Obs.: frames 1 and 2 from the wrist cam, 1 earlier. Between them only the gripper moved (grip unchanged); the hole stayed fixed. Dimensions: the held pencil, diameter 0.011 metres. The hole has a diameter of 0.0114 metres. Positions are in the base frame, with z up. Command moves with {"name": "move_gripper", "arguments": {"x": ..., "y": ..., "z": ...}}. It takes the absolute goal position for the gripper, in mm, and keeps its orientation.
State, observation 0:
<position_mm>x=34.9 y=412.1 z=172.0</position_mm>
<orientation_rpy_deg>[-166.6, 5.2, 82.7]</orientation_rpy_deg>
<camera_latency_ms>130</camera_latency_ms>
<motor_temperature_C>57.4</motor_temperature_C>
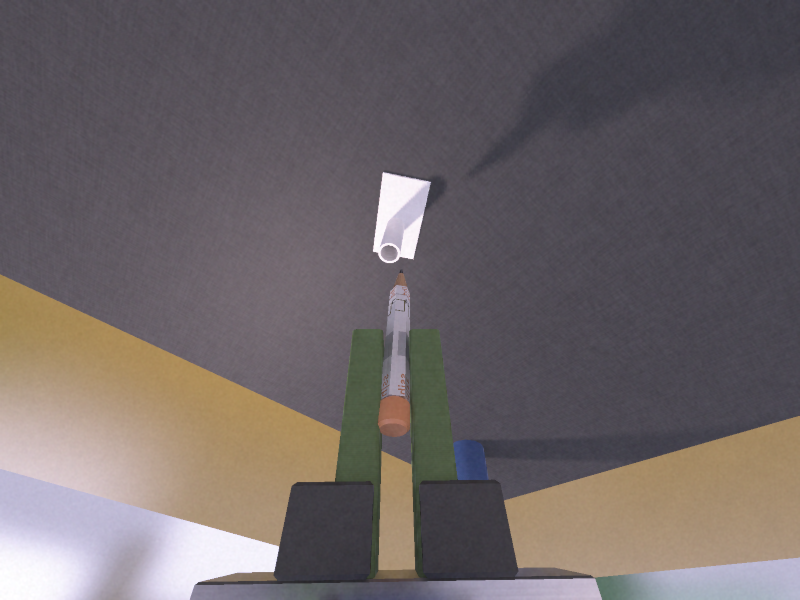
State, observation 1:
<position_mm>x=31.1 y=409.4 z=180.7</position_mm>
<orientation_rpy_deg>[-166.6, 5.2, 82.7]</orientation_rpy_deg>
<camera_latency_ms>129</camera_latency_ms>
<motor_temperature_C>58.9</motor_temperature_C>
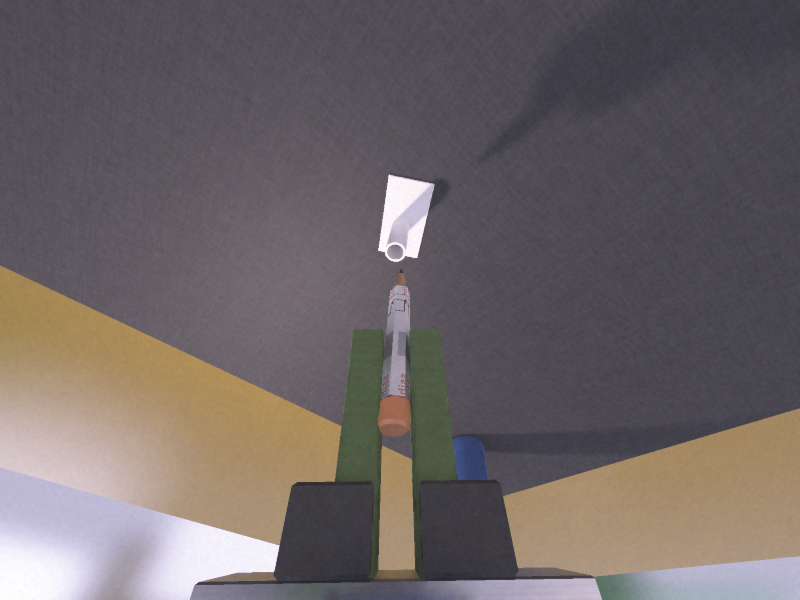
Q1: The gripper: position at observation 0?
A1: x=34.9 y=412.1 z=172.0
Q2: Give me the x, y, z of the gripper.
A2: x=31.1 y=409.4 z=180.7
